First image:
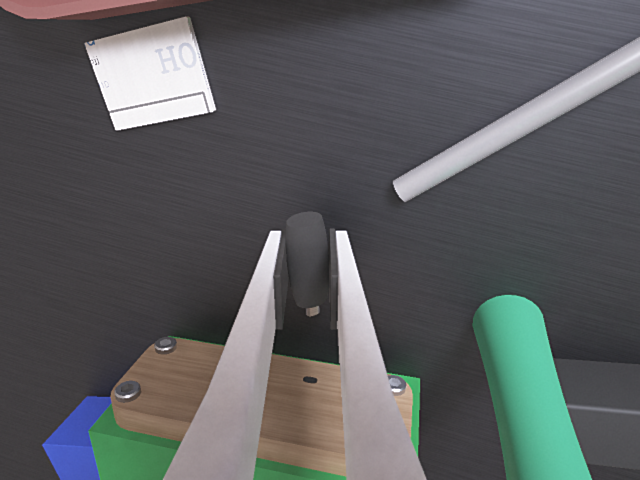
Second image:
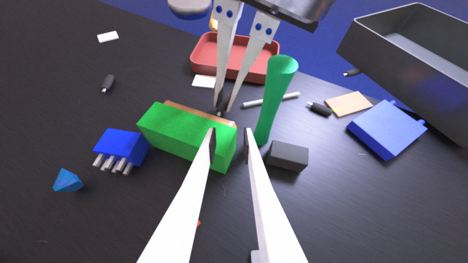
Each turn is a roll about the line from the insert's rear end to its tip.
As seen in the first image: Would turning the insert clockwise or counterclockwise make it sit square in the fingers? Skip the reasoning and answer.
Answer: Clockwise

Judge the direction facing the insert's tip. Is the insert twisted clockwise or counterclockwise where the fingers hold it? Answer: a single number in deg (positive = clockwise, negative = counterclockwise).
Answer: 23

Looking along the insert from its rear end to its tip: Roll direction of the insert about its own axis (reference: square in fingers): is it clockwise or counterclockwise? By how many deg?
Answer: Counterclockwise, 23 degrees

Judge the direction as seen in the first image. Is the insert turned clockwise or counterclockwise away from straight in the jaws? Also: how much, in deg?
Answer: Counterclockwise, 23 degrees
